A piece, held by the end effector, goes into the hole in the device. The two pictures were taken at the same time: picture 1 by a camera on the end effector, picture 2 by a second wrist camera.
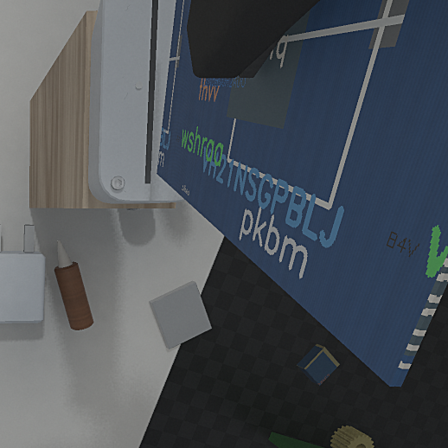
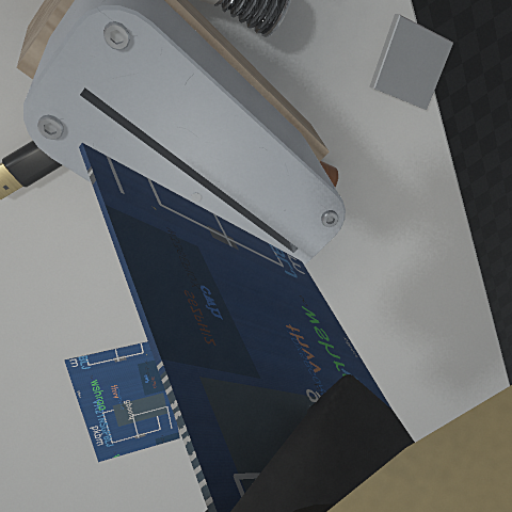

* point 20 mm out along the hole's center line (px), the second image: (219, 235)
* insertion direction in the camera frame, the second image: [-0.28, -0.66, 0.70]
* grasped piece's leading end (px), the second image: (215, 216)
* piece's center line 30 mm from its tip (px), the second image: (279, 338)
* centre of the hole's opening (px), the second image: (206, 184)
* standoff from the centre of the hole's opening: 15.4 mm
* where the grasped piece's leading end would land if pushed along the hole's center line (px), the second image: (206, 178)
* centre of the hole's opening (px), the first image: (151, 85)
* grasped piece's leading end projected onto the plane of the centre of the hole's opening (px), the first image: (155, 82)

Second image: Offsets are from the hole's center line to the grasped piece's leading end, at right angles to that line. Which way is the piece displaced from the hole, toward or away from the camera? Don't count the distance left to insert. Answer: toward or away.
toward

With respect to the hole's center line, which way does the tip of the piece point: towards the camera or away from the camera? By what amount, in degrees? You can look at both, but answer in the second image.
towards, 13 degrees

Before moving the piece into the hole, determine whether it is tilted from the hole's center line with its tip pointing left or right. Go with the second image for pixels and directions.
left

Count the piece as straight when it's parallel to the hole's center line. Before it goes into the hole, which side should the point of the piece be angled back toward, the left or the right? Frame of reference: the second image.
It should be angled back toward the right.
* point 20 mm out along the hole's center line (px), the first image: (172, 60)
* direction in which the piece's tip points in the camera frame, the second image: [-0.44, -0.75, 0.49]
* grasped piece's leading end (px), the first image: (170, 63)
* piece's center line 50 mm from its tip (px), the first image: (266, 49)

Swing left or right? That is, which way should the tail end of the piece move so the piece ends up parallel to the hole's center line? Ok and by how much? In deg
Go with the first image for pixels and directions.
0 degrees
